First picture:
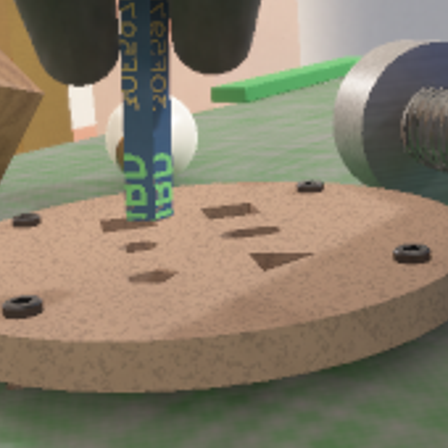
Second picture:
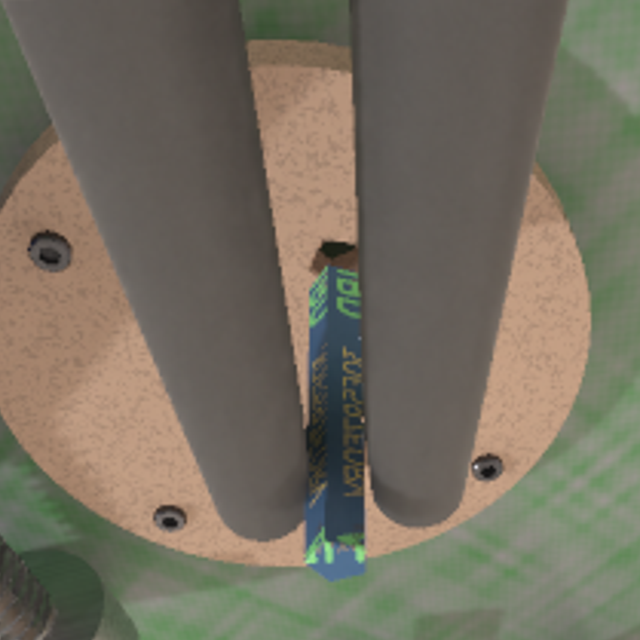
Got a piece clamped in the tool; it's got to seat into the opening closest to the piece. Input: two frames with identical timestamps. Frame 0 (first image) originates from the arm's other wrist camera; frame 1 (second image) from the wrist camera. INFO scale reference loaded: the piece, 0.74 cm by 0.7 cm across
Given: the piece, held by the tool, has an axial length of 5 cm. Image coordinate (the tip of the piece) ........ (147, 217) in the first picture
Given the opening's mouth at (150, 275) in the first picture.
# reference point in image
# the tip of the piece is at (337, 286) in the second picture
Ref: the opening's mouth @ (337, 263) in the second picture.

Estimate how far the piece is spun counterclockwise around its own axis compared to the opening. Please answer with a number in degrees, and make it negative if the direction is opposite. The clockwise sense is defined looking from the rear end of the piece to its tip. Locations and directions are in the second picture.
-6

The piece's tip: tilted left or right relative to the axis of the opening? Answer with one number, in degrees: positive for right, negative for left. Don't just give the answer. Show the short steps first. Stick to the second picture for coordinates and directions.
Tip at (337, 286)
30 mm back along its center line: (337, 439)
If it were straight, that would be at (353, 433)
The difference has a component of 16.3 px left
At about 8.06 px/mm, that's 16.3 / 8.06 = 2.0 mm
Its rear end leans asin(2.0 / 30) = 4° that way, so its tip points right
So: 4

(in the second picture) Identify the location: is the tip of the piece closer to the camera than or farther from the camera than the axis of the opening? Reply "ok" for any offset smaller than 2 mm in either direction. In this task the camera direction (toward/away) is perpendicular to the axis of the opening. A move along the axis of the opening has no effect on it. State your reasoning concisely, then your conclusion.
The second picture: tip at (337, 286), opening at (337, 263)
The first picture: tip at (147, 217), opening at (150, 275)
Let g be the gap along the axis, d the offset away from the second picture's camera, and s the offset to the right in the second picture
s ≈ -0.4 mm
In the second picture it looks 3.0 mm out along the axis: 0.56 g + 0.83 d = 3.0
In the first picture it looks 8.7 mm out along the axis: 0.96 g + 0.29 d = 8.7
Solving: g = 10.0 mm, d = -3.1 mm
So: Closer
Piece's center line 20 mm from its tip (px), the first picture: (143, 83)
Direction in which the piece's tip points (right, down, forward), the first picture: [0.01, 0.99, 0.17]
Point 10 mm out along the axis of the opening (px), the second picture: (342, 305)
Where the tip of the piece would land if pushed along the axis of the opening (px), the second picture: (333, 244)
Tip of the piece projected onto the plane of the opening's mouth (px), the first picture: (153, 281)
